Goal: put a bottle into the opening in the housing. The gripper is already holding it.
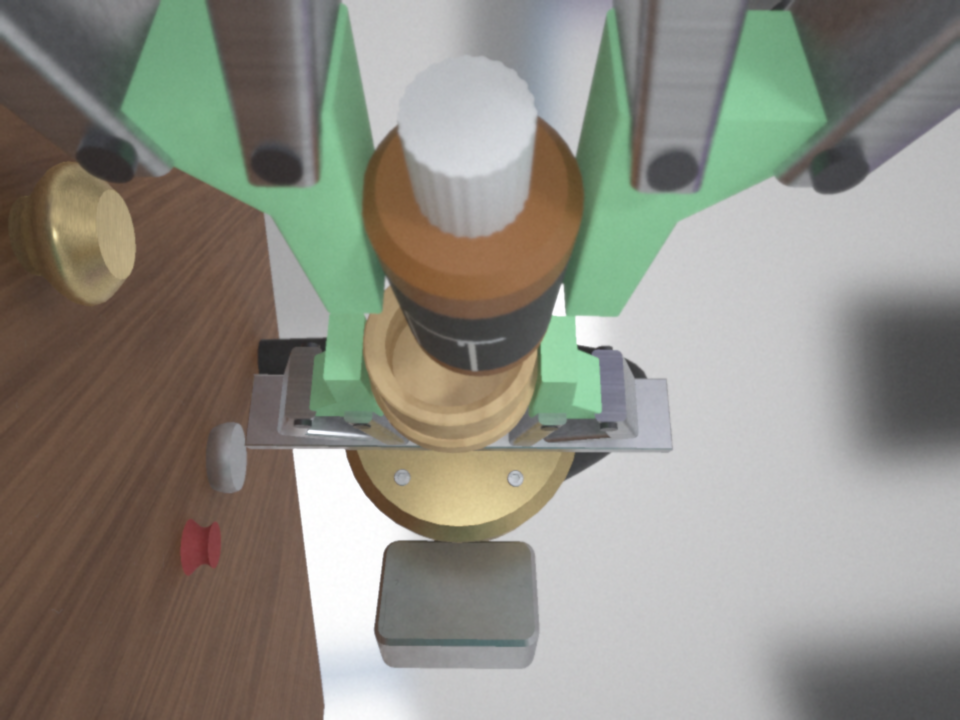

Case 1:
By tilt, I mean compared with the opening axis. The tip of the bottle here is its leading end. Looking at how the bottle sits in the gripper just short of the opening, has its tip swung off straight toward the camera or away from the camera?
Its tip has swung 4° away from the camera.

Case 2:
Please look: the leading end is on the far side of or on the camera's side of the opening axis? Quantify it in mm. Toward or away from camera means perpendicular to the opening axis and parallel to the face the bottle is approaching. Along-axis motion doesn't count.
0 mm

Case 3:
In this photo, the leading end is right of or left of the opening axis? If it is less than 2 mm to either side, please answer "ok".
Right

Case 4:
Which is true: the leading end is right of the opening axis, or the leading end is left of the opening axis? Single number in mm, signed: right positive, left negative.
+6

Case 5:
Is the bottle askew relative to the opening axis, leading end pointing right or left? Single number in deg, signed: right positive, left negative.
+2
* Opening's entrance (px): (450, 339)
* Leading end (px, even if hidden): (479, 309)
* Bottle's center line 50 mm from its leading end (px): (468, 142)
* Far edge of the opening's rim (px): (447, 278)
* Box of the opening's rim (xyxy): [383, 279, 516, 403]
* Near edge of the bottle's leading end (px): (483, 367)
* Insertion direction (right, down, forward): [0.00, 0.31, 0.95]
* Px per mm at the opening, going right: 5.0
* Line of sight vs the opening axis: 20 degrees

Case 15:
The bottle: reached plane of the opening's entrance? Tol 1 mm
No
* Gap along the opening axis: 15 mm
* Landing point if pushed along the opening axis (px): (479, 339)
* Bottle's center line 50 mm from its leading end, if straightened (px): (481, 109)
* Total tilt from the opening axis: 4 degrees
